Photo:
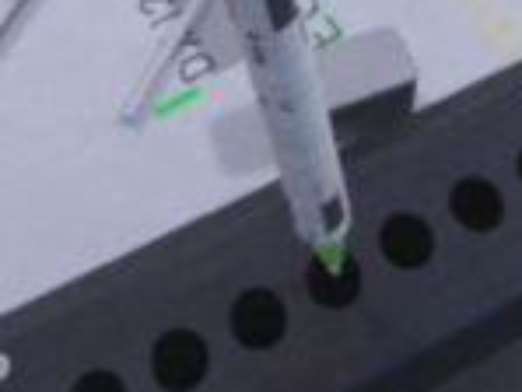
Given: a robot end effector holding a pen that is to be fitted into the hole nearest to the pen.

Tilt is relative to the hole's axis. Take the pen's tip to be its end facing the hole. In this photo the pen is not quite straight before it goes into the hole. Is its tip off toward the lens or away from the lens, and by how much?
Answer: Toward the lens, 6°

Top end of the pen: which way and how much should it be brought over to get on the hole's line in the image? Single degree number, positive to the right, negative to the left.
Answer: 7°

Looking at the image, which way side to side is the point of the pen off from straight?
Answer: Right

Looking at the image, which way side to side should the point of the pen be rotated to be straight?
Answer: Left
